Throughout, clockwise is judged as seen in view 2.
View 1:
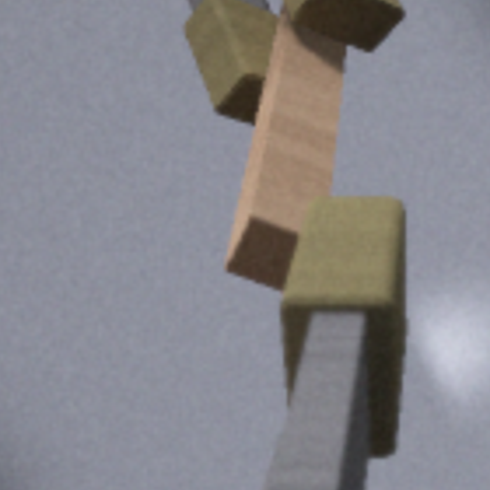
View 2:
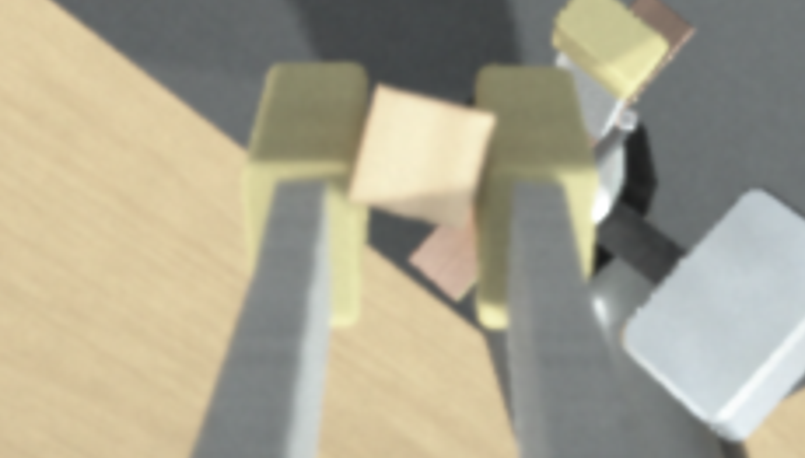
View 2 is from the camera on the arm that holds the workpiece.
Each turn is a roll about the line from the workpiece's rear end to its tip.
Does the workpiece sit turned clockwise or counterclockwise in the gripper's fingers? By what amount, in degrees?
clockwise, 14°
